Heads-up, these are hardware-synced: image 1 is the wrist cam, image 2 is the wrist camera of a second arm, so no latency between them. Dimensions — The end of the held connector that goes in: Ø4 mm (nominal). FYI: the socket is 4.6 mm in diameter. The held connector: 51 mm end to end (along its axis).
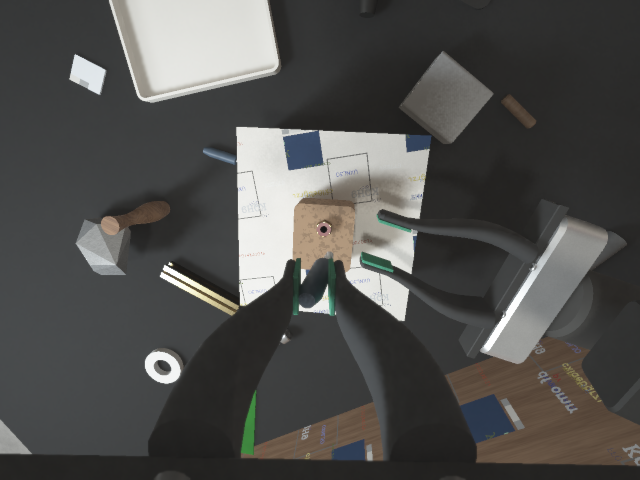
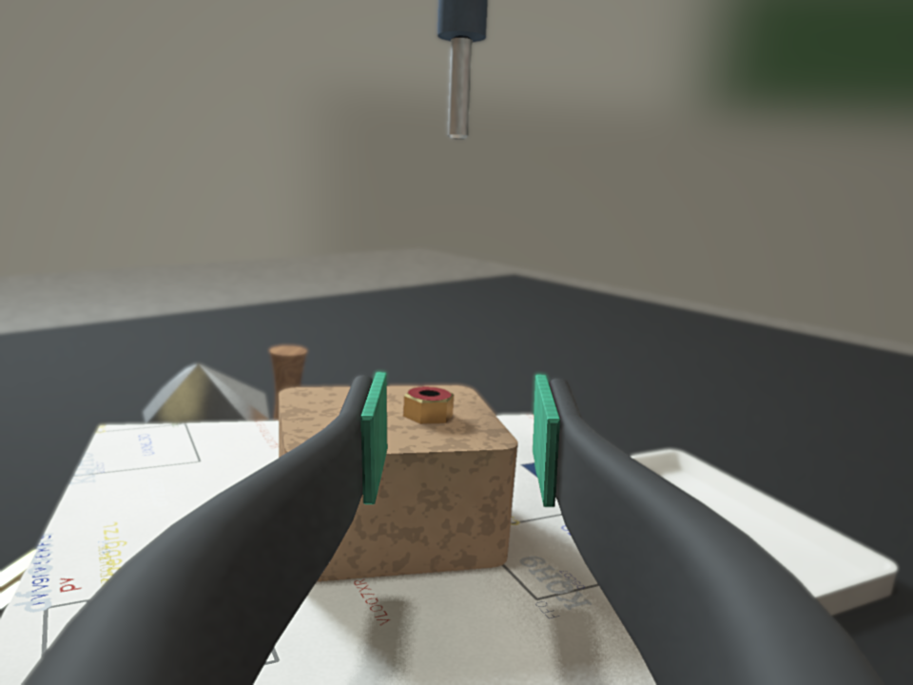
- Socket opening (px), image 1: (323, 229)
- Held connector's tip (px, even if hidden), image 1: (329, 254)
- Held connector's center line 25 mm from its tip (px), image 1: (320, 273)
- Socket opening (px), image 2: (429, 393)
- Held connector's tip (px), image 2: (457, 139)
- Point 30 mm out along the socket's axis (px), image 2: (438, 251)
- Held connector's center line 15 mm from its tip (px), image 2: (461, 54)
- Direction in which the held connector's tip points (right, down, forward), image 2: [-0.04, 0.99, 0.16]
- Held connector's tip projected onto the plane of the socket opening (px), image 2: (440, 404)
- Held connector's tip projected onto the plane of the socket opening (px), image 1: (334, 229)

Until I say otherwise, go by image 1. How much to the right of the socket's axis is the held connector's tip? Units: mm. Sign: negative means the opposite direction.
7.0

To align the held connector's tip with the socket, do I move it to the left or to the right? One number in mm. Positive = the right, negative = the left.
-7.0

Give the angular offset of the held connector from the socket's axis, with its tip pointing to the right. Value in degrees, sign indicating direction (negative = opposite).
6

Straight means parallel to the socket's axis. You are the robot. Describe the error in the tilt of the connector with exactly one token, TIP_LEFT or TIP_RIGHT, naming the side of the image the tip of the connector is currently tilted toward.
TIP_RIGHT

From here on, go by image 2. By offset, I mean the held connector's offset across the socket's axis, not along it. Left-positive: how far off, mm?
-2.3 mm
